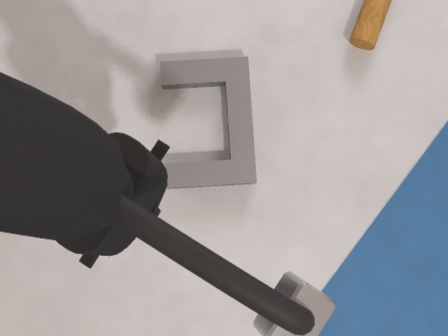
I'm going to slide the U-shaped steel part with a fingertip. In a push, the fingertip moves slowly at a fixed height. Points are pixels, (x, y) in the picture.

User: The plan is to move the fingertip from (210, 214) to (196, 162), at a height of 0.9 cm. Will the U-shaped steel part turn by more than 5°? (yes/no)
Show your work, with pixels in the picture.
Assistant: In the picture, it goes mostly up.
The center of mass is at (217, 122).
The push's line passes left of the center of mass.
Pushing up, left of the center of mass, turns it clockwise.
Answer: yes
